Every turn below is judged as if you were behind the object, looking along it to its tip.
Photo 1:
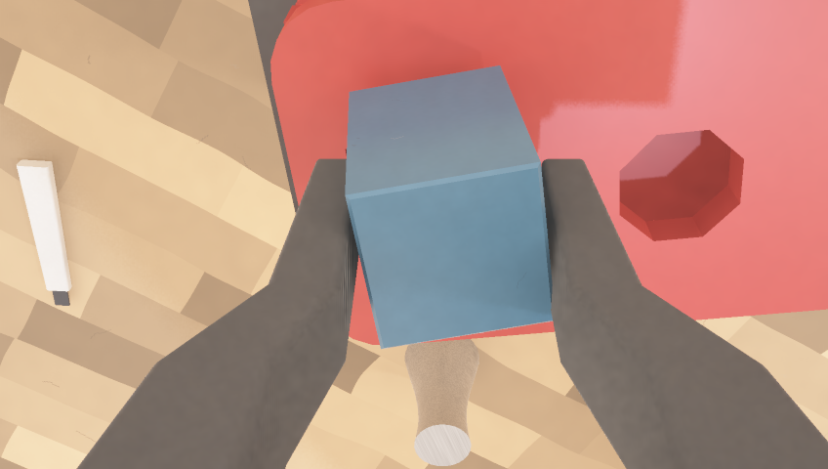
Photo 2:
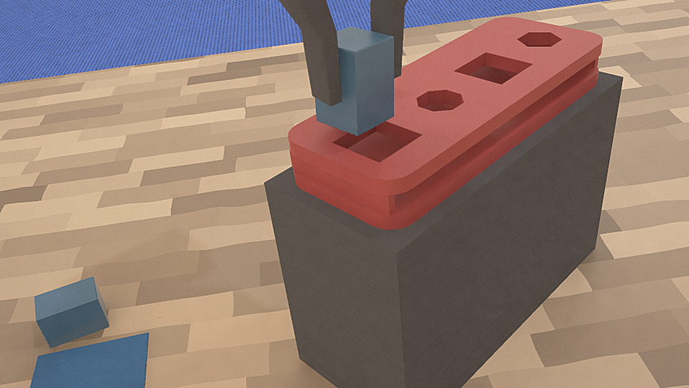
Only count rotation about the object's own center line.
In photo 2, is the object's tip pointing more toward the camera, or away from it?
Away

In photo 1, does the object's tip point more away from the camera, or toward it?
Away

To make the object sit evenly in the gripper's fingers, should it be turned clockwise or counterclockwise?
Clockwise

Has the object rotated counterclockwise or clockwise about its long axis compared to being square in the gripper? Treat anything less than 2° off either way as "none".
Counterclockwise
